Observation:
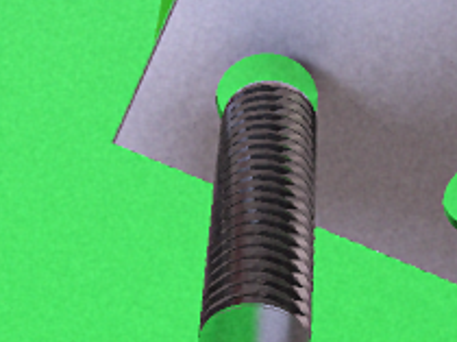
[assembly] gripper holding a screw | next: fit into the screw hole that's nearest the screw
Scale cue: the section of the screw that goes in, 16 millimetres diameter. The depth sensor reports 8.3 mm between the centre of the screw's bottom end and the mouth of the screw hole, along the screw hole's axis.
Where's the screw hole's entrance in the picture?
(266, 100)
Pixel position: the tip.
(269, 120)
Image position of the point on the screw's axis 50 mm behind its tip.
(255, 333)
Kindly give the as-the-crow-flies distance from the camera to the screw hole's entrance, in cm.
22.4 cm
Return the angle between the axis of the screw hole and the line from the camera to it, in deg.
30 deg
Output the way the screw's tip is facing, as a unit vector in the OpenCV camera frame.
[0.07, -0.77, 0.63]
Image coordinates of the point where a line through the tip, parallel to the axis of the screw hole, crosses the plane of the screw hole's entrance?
(270, 94)
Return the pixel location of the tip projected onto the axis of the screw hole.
(265, 127)
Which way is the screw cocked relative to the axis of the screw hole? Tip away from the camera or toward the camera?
toward
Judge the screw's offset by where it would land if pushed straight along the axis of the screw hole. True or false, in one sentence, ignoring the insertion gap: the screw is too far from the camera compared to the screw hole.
False, it is not too far from the camera.
